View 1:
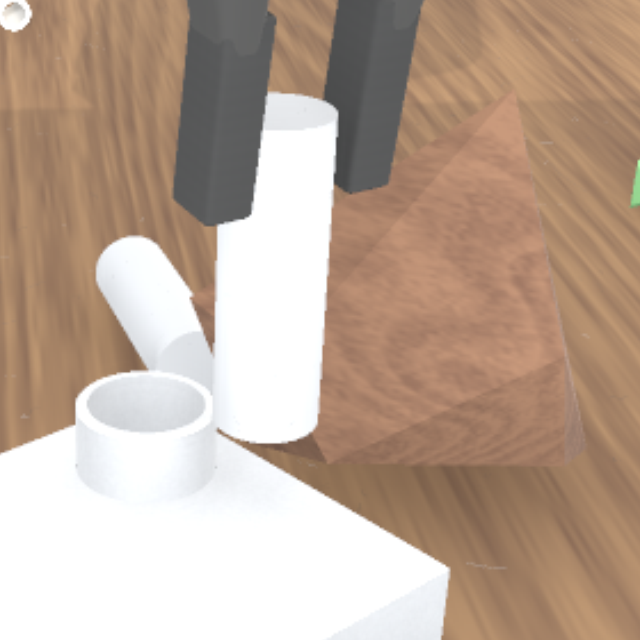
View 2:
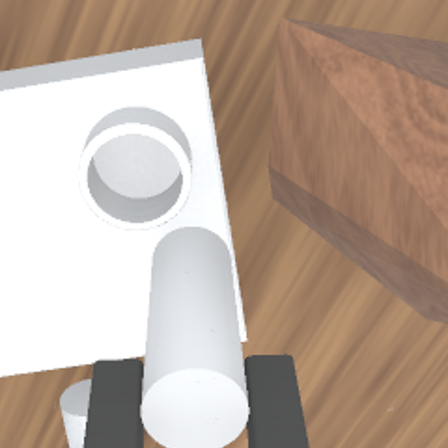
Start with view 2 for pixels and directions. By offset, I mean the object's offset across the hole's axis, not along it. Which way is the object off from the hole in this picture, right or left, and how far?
Right, 11.7 mm
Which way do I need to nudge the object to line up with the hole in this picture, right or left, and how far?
Left, 11.7 mm
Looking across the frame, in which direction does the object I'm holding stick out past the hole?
To the right.
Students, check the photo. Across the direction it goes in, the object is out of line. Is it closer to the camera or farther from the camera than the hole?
Farther
